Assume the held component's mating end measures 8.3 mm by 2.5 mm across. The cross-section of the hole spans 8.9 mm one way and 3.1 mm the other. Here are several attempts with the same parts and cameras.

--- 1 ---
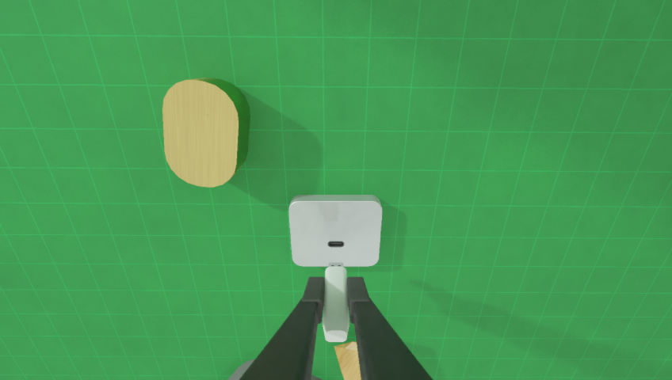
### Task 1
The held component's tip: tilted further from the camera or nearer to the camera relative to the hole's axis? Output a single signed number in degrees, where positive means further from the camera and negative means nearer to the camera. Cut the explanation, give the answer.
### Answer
0

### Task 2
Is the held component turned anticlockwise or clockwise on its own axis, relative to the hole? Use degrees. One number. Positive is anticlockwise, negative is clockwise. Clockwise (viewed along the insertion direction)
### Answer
0

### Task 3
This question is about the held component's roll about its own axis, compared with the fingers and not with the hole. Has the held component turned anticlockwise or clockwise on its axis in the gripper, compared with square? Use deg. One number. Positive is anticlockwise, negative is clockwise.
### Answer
0

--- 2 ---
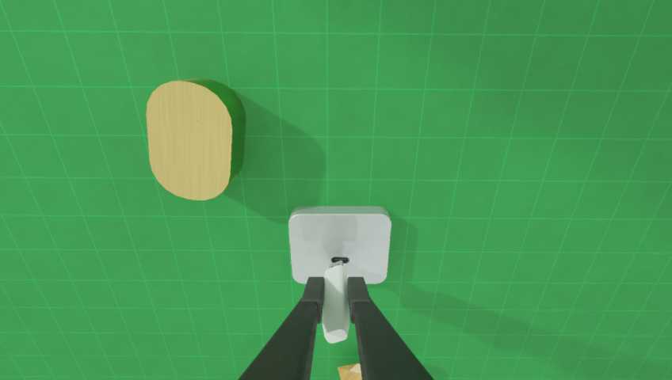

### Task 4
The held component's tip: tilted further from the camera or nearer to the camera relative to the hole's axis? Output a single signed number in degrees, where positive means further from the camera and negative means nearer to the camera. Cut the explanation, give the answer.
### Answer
0

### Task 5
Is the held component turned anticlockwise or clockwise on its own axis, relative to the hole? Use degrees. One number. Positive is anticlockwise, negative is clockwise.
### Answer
24

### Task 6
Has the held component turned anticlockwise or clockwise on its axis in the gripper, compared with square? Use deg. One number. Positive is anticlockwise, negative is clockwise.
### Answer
24

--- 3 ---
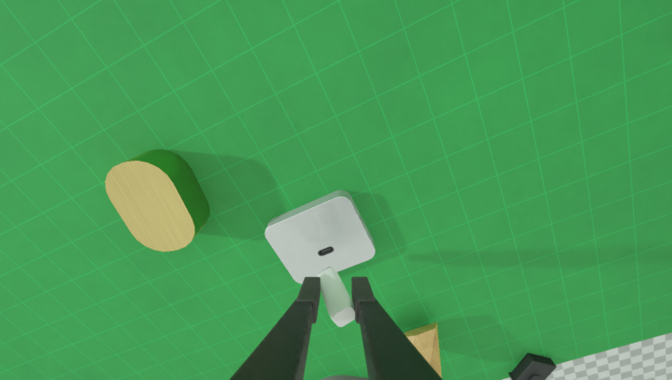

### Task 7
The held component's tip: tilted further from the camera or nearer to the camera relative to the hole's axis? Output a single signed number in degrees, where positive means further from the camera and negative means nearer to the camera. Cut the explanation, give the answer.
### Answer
17

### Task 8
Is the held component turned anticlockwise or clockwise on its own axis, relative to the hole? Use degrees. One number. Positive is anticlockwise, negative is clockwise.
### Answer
-1

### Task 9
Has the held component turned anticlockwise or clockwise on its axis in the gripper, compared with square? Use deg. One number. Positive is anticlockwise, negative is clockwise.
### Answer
27

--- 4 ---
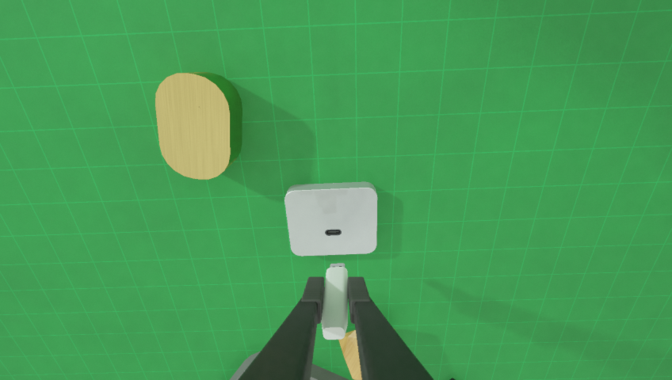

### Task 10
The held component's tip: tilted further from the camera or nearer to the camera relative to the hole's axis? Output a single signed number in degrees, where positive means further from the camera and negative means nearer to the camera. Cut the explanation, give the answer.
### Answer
3

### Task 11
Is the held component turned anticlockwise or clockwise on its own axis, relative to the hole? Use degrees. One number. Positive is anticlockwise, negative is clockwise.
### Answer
3

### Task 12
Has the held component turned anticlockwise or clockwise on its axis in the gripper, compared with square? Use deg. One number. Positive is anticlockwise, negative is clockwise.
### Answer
5

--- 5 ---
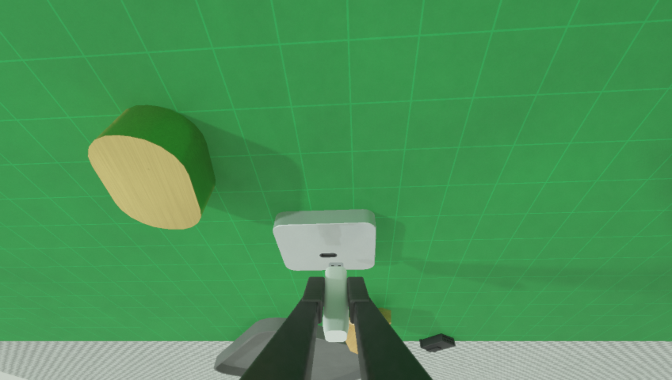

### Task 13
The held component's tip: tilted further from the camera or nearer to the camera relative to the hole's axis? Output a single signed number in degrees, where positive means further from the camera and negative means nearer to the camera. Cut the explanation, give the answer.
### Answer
22

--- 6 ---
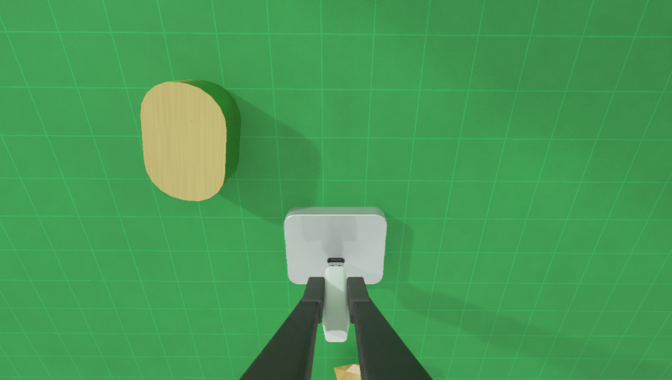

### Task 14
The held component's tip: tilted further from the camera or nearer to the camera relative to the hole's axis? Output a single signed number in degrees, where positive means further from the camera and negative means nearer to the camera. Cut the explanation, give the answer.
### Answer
0

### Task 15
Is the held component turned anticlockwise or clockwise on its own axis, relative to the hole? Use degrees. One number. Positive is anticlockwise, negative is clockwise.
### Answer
0

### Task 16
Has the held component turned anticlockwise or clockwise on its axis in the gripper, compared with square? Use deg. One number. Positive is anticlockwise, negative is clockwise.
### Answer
0

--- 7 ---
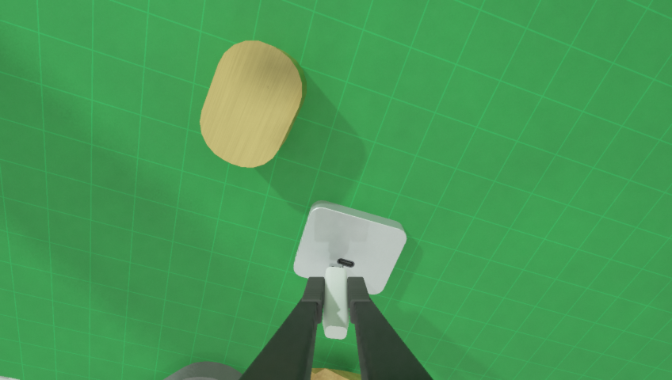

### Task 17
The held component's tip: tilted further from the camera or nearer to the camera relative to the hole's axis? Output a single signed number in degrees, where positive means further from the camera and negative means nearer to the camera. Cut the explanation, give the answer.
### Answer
2

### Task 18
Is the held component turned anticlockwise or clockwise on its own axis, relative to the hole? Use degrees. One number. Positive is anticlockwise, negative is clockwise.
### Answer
11

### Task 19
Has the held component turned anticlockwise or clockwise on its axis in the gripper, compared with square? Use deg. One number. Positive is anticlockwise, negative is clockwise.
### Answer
-7
